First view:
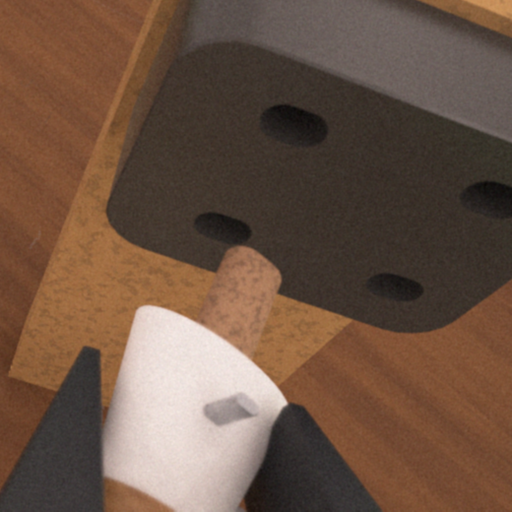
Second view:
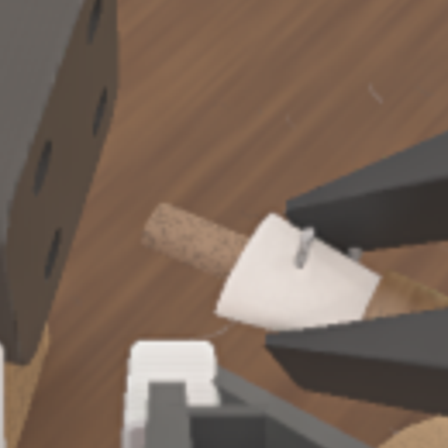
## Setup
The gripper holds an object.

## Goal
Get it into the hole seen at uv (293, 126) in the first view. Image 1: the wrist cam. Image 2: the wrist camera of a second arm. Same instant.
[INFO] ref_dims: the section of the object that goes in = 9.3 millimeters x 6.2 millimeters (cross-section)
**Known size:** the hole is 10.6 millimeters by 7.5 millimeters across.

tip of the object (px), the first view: (253, 266)
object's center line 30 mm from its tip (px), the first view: (181, 443)
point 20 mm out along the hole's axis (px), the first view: (284, 230)
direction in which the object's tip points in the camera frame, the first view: [0.39, -0.69, 0.62]
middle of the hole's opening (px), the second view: (42, 167)
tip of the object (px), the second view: (152, 223)
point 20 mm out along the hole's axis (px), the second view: (156, 190)
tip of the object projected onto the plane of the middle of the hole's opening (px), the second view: (46, 202)
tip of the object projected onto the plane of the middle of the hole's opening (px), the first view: (264, 170)

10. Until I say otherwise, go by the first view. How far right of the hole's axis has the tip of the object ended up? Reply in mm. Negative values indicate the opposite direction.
-4

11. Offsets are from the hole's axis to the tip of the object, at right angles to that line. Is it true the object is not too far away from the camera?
No

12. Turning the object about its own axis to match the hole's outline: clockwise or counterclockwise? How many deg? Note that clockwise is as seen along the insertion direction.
counterclockwise, 16 deg

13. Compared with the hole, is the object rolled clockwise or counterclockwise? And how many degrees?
clockwise, 16 deg

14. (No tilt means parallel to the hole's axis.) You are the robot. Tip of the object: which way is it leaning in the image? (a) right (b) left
a

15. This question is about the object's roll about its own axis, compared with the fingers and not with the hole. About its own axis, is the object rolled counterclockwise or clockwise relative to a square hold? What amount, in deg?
clockwise, 14 deg

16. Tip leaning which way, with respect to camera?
Away from the camera.
